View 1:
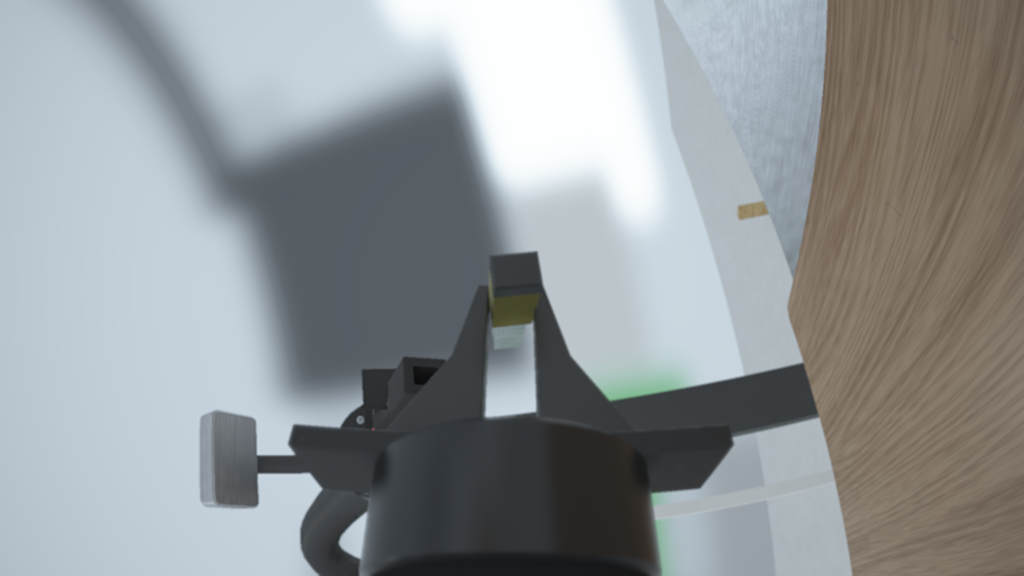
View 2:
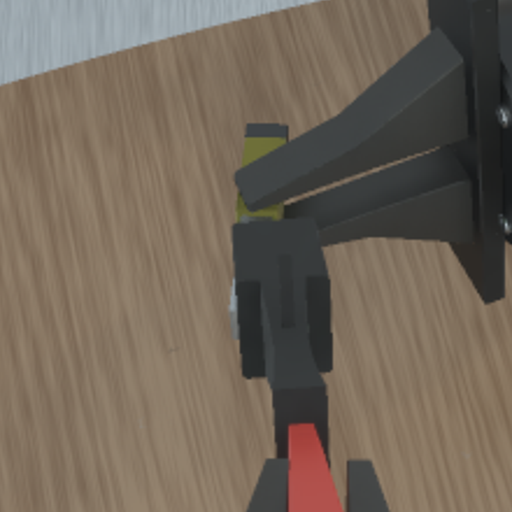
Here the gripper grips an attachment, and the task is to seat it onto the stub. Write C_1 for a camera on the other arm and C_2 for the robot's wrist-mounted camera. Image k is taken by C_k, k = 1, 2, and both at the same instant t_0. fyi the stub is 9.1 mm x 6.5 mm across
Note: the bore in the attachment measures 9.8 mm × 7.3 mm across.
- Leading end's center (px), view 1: (426, 375)
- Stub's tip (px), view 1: (506, 339)
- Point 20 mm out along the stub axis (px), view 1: (503, 354)
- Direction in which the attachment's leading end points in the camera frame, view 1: [0.43, -0.53, -0.74]
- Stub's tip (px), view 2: (246, 325)
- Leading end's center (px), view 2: (275, 264)
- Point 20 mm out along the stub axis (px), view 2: (237, 406)
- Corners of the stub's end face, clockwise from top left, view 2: (229, 310), (261, 311), (264, 340), (232, 339)
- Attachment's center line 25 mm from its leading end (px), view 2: (285, 329)
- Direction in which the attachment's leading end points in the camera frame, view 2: [-0.07, -0.55, 0.83]
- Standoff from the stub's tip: 10 mm
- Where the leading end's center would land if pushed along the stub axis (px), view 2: (280, 223)
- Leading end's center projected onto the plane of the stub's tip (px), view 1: (423, 369)
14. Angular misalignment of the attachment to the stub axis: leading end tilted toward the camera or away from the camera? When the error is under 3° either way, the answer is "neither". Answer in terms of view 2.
Away
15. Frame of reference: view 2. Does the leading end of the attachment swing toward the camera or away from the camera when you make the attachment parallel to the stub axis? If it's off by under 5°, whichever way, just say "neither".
Toward
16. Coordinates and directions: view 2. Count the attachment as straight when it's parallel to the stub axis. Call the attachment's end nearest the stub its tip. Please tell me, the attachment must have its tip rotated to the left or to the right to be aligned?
To the right.
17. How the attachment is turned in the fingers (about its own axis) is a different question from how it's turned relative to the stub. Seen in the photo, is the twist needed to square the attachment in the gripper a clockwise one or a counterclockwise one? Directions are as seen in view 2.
It's a clockwise twist.
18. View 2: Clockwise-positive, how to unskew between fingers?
+2°
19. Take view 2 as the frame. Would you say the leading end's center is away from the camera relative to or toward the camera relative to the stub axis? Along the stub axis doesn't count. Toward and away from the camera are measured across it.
Toward
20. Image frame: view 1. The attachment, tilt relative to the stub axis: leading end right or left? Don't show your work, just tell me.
Right
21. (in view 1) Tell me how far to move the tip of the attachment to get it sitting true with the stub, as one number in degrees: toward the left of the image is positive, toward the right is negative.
24°
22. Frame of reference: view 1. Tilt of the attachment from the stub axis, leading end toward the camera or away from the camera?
Away
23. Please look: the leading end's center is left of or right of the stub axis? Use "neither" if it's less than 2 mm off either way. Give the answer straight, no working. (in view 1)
Left
